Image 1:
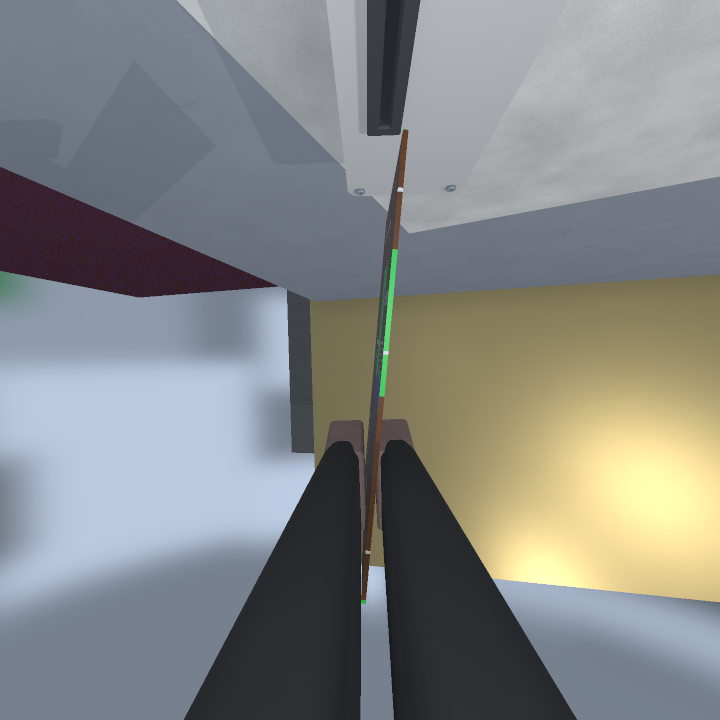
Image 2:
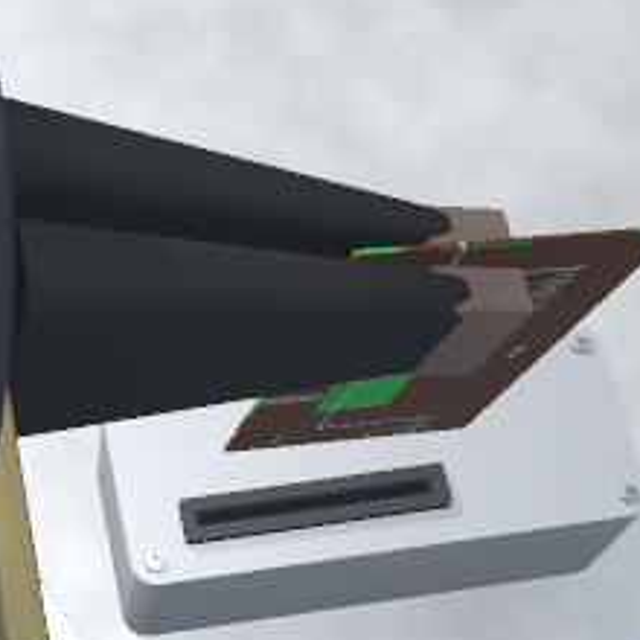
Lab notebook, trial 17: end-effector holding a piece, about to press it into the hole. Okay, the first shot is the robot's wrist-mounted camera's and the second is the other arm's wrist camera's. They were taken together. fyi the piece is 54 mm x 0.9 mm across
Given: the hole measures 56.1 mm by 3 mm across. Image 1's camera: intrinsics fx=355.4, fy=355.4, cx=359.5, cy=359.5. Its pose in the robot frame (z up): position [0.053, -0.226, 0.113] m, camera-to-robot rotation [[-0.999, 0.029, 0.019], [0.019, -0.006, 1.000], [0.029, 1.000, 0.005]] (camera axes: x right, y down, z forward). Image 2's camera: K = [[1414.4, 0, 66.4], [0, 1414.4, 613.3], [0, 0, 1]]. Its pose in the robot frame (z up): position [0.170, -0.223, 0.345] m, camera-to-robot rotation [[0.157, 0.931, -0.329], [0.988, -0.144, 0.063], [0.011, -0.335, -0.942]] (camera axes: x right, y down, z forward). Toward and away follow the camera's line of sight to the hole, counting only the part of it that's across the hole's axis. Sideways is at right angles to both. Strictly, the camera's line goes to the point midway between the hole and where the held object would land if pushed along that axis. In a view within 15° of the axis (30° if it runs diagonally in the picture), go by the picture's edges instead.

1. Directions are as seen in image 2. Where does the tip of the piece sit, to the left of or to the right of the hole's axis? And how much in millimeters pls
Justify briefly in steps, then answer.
Tip at (345, 438), hole at (316, 501)
Gap along the axis ≈ 32.5 mm
Pushed straight in, it lands at (318, 501)
Its miss has a component of 1.6 px to the right
Scale that way ≈ 4.28 px/mm
Offset = 1.6 / 4.28 = 0.4 mm
So: Right, 0.4 mm
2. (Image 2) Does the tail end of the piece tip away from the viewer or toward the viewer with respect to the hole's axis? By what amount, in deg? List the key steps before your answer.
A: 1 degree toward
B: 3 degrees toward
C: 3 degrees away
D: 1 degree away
If it were straight, the piece would be seen about 29° from end-on
It's seen about 28° from end-on
Its tail end leans 29 - 28 = 1° toward the viewer, so its tip points away from the viewer
So: A
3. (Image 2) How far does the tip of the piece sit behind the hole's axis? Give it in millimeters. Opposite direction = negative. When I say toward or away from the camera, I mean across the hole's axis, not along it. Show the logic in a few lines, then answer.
Image 2: tip at (345, 438), hole at (316, 501)
Image 1: tip at (393, 189), hole at (390, 52)
Let g be the gap along the axis, d the offset away from image 2's camera, and s the offset to the right in image 2
s ≈ 0.4 mm
In image 2 it looks 14.6 mm out along the axis: 0.44 g + 0.9 d = 14.6
In image 1 it looks 25.1 mm out along the axis: 0.76 g + 0.4 d + 0.51 s = 25.1
Solving: g = 32.6 mm, d = 0.3 mm
So: +0.3
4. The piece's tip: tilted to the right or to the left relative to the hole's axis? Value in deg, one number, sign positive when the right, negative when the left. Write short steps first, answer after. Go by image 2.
Tip at (345, 438)
50 mm back along its center line: (433, 338)
If it were straight, that would be at (399, 313)
The difference has a component of 41.1 px to the right
At about 5.61 px/mm, that's 41.1 / 5.61 = 7.3 mm
Its tail end leans asin(7.3 / 50) = 8° that way, so its tip points to the left
So: -8
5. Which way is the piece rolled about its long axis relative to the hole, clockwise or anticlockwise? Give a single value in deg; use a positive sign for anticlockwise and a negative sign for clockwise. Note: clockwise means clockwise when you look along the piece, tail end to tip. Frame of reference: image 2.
0
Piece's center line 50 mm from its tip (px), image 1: (376, 392)
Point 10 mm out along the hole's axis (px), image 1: (391, 93)
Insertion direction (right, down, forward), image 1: [-0.03, -1.00, -0.01]
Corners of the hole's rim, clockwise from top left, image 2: (198, 512), (430, 479), (433, 490), (200, 524)
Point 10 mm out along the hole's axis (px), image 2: (323, 483)
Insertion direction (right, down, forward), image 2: [-0.01, 0.33, 0.94]
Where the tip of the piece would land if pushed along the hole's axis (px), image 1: (390, 53)
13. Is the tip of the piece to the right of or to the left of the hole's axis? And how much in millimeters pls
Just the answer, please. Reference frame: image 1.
0.0 mm
